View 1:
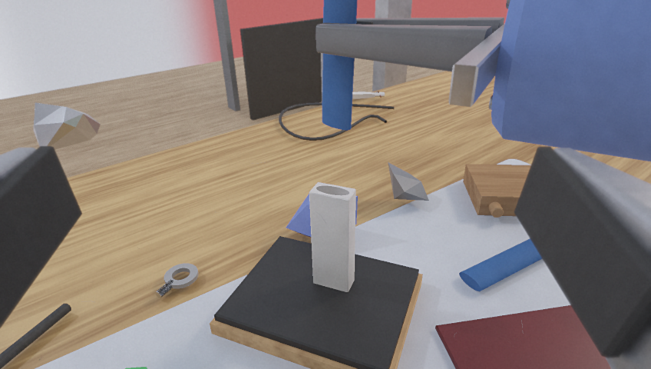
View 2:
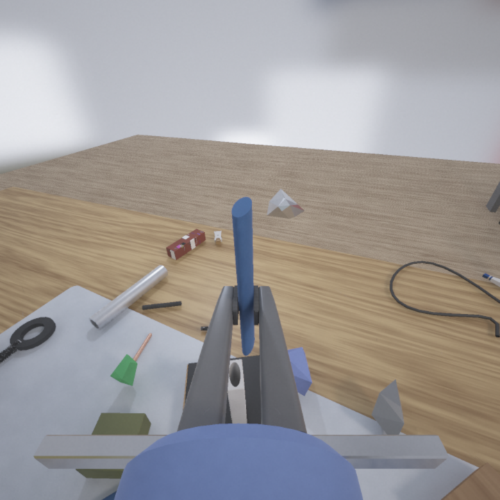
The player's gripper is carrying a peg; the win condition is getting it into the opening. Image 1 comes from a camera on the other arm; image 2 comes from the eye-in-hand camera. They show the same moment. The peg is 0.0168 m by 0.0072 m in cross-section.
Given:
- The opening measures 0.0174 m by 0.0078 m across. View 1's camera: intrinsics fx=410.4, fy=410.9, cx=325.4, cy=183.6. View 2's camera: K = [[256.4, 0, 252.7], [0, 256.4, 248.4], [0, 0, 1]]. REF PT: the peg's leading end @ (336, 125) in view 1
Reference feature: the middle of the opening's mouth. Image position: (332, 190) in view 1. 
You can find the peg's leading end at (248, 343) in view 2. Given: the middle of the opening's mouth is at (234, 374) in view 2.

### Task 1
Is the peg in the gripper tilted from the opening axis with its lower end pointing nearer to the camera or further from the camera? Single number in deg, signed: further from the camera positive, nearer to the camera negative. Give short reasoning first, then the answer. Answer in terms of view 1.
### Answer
If it were straight, the peg would be seen about 69° from end-on
It's seen about 68° from end-on
Its top leans 69 - 68 = 1° nearer to the camera, so its lower end points further from the camera
So: 1

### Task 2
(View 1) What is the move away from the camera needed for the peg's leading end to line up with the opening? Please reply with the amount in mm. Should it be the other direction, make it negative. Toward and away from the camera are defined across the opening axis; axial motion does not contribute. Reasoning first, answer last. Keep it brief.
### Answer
View 1: lower end at (336, 125), opening at (332, 190)
View 2: lower end at (248, 343), opening at (234, 374)
Let g be the gap along the axis, d the offset away from view 1's camera, and s the offset to the right in view 1
s ≈ 2.1 mm
In view 1 it looks 31.0 mm out along the axis: 0.86 g + 0.5 d = 31.0
In view 2 it looks 10.3 mm across the axis (right is positive): 0.95 d + 0.32 s = 10.3
Solving: g = 30.2 mm, d = 10.1 mm
So: -10.1

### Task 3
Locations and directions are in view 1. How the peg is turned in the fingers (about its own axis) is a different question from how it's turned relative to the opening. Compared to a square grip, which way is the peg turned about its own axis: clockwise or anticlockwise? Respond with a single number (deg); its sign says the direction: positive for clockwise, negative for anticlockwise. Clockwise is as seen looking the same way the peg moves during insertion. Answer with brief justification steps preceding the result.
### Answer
Across its lower end, its midline runs from (323, 120) to (349, 129)
Square in the fingers, that would run from (321, 121) to (351, 128)
So it's rolled about 11° clockwise
So: 11

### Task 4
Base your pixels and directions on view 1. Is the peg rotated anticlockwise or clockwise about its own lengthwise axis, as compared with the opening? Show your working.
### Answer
Across its lower end, its midline runs from (323, 120) to (349, 129)
Matched to the opening, that would run from (320, 122) to (352, 127)
So it's rolled about 18° clockwise
So: Clockwise

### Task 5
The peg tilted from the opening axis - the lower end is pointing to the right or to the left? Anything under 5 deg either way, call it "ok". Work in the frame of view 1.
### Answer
ok

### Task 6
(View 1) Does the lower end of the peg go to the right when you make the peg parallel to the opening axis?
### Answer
Yes
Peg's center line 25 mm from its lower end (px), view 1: (337, 72)
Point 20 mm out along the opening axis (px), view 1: (332, 153)
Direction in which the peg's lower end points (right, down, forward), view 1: [-0.02, 0.86, 0.51]
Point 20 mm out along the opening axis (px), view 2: (233, 357)
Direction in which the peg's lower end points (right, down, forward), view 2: [0.01, 0.79, 0.61]
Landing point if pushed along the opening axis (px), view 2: (249, 369)
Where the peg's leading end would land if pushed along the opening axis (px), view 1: (336, 180)
